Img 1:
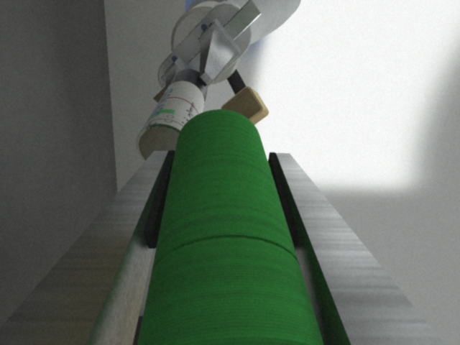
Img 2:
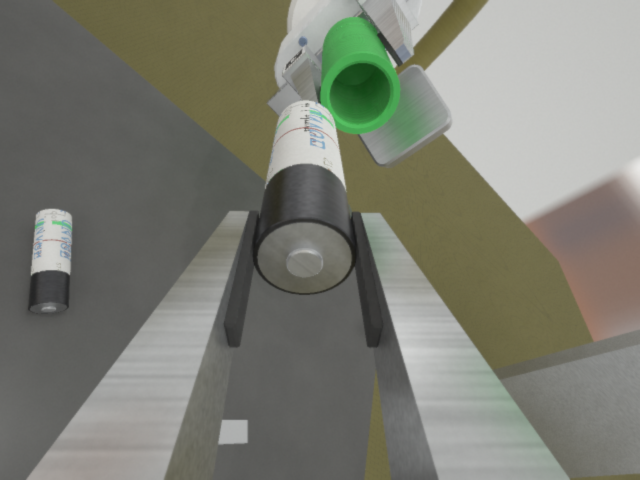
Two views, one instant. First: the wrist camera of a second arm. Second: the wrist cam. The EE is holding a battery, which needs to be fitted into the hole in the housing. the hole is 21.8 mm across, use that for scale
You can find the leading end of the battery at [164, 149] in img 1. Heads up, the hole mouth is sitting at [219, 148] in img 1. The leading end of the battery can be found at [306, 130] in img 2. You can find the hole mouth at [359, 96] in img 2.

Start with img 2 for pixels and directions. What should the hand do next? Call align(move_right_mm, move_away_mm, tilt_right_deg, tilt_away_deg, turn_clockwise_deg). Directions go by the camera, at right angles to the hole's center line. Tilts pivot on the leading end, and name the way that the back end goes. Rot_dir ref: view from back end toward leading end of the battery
align(19.6, -7.8, -3, 4, 0)
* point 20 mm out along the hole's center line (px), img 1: [217, 121]
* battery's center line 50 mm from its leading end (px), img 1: [185, 99]
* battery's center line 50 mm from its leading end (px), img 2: [305, 206]
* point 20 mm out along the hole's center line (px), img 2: [364, 119]
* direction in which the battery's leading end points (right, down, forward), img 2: [-0.01, -0.62, 0.78]
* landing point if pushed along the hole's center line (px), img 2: [307, 120]
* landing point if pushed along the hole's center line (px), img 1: [160, 163]
